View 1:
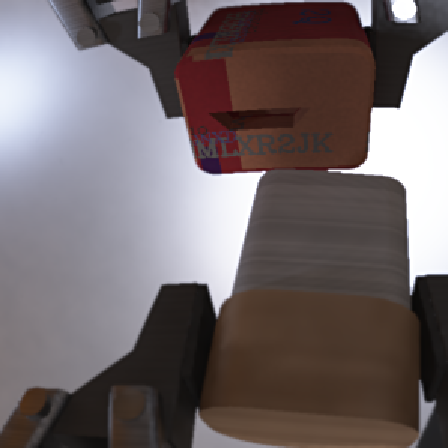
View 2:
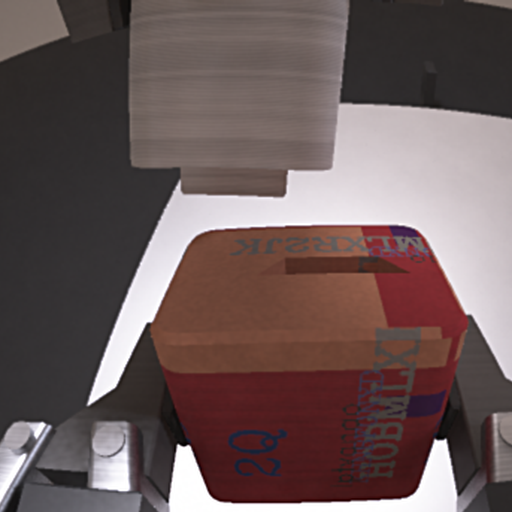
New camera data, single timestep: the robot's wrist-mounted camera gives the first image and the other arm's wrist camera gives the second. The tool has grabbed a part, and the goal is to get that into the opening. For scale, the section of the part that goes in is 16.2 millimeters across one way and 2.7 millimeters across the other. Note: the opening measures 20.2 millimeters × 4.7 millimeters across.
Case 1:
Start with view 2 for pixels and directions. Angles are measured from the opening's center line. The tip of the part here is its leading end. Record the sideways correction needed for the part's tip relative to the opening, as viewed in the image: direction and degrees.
Right, 6°
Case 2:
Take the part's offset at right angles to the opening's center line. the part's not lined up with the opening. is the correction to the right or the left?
to the right
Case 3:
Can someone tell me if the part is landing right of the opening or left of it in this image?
It's landing left of it.
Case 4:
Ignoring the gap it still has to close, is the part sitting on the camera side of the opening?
No
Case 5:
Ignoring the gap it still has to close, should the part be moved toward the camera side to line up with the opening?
Yes
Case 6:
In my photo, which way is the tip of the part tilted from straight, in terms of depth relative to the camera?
Toward the camera
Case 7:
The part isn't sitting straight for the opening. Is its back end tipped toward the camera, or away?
Away
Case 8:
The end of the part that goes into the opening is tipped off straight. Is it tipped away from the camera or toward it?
toward
